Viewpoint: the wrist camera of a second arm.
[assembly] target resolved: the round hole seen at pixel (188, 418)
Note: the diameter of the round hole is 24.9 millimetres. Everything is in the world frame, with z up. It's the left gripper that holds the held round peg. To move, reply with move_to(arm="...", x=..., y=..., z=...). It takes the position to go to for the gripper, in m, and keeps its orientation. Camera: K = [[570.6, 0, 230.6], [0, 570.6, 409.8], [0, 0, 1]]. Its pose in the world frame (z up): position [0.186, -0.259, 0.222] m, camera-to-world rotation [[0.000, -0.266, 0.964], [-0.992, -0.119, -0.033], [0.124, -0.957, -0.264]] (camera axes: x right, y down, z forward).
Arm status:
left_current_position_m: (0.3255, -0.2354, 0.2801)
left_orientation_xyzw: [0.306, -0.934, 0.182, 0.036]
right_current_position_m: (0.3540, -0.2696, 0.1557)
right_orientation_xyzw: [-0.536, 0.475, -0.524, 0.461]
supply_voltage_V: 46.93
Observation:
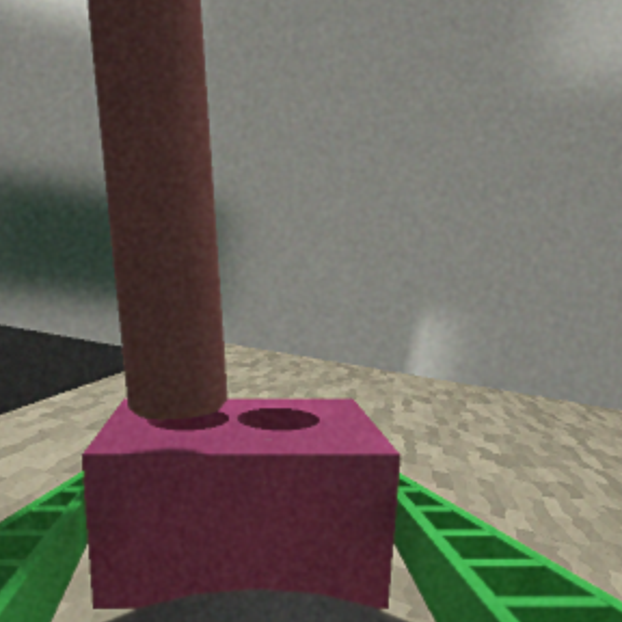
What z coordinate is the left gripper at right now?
0.2801 m
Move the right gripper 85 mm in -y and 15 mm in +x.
move_to(arm="right", x=0.3690, y=-0.3546, z=0.1557)
